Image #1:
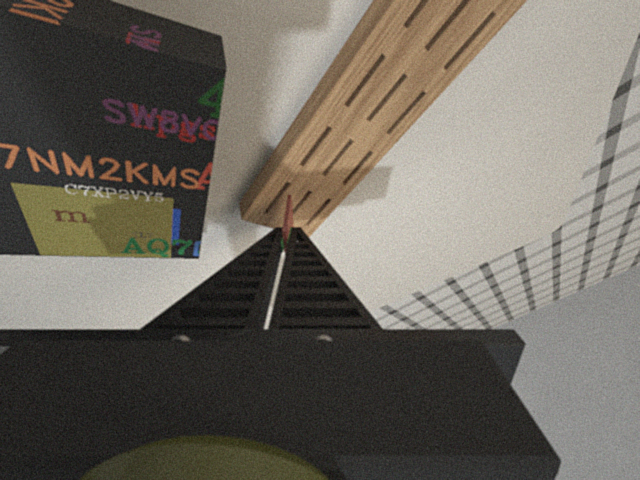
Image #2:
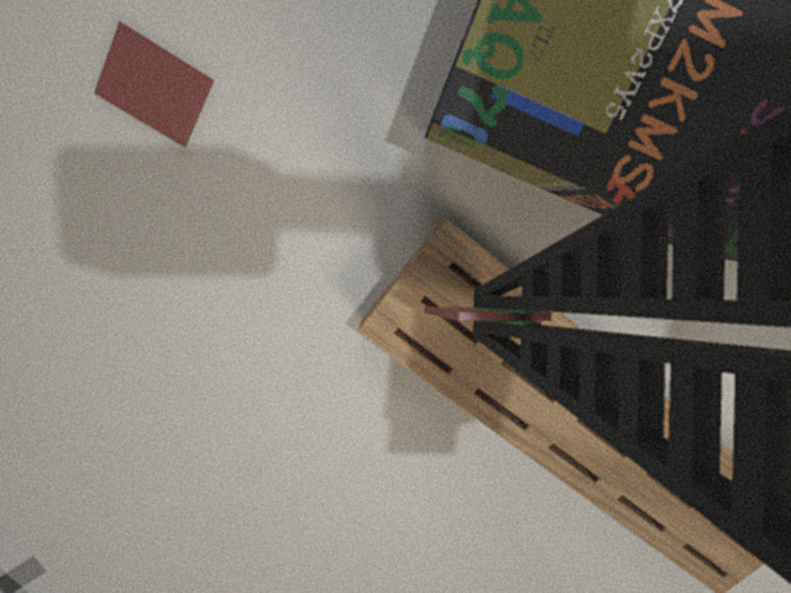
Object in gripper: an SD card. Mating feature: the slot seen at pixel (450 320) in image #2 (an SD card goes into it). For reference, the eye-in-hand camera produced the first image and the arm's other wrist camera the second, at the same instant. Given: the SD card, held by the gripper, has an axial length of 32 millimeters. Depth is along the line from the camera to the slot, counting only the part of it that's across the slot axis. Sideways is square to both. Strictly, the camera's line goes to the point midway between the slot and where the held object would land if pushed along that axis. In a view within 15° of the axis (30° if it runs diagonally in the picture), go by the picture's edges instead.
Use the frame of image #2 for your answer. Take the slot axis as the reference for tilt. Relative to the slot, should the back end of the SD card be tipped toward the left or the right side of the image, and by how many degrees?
Toward the left side, 16 degrees
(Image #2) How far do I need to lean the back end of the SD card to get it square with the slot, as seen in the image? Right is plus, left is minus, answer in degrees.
-16°
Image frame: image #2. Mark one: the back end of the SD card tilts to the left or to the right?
right
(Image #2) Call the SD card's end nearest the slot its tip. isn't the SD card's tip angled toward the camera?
no
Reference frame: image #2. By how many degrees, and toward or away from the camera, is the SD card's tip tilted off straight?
8 degrees, away from the camera.
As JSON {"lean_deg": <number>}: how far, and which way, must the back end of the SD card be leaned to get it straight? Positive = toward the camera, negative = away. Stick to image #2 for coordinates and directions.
{"lean_deg": -8}
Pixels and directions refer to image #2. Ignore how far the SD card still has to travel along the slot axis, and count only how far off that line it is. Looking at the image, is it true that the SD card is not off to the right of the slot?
No
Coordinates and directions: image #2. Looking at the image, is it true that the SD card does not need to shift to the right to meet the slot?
Yes
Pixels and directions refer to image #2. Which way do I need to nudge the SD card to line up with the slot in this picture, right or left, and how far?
Left, 4 mm
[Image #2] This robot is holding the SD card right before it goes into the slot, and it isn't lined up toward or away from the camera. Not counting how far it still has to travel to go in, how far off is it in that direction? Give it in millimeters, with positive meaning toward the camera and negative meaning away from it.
+4 mm
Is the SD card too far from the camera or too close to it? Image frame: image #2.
Too close to the camera, by 4 mm.
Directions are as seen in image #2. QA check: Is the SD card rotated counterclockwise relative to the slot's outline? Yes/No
Yes
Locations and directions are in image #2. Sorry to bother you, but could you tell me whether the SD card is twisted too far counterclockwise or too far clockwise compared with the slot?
Counterclockwise
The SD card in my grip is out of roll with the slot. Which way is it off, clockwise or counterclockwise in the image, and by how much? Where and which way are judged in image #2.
Counterclockwise, by 36°.
